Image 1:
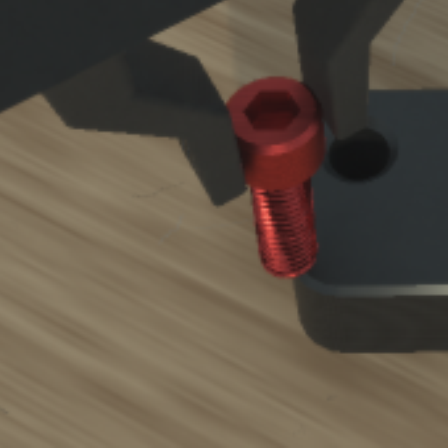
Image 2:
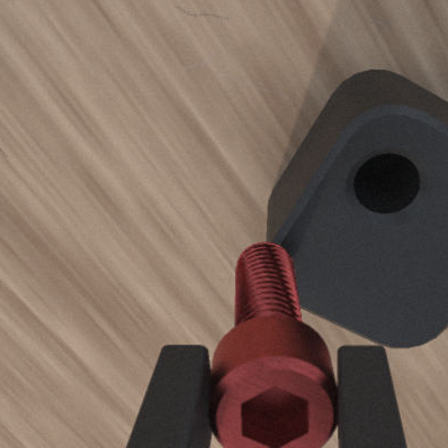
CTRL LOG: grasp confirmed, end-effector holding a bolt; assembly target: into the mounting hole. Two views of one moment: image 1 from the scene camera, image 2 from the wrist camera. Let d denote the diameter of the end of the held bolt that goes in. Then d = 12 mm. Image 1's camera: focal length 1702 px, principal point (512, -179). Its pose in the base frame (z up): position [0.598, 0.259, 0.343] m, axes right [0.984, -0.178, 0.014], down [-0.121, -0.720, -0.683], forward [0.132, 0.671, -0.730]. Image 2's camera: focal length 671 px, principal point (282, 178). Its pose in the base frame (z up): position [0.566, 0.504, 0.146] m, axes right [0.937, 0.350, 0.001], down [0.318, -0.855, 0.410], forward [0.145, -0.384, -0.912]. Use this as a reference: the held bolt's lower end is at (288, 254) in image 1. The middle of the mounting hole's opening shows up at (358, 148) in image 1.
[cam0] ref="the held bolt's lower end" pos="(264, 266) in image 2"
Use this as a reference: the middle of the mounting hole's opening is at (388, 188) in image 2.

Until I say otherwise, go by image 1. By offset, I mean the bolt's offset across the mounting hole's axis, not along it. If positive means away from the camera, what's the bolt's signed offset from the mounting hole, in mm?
-23.9 mm
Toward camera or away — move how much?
23.9 mm away from the camera.
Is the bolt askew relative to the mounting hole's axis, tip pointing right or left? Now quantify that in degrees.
Left, 1 degree
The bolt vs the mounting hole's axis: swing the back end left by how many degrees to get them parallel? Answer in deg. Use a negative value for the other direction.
1
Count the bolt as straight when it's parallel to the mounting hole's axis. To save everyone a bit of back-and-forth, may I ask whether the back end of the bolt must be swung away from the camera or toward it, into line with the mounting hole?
Toward
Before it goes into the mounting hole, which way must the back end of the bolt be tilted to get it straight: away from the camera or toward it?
The back end must be tilted 5° toward the camera.
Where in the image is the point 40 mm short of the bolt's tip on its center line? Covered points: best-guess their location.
(274, 130)
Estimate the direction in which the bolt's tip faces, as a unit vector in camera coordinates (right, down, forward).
[-0.02, 0.75, 0.66]
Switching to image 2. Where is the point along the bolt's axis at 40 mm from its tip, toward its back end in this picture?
(273, 391)
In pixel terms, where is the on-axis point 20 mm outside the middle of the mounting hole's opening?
(405, 238)
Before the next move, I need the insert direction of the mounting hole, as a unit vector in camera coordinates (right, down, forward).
[0.00, -0.41, 0.91]
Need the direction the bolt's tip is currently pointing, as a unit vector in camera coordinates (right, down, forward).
[-0.06, -0.33, 0.94]
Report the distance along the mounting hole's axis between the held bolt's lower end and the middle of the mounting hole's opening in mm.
2.3 mm
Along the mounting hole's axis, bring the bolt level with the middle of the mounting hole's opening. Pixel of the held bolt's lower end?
(265, 261)
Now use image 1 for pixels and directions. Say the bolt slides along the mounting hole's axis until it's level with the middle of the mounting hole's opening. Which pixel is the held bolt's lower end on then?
(289, 260)
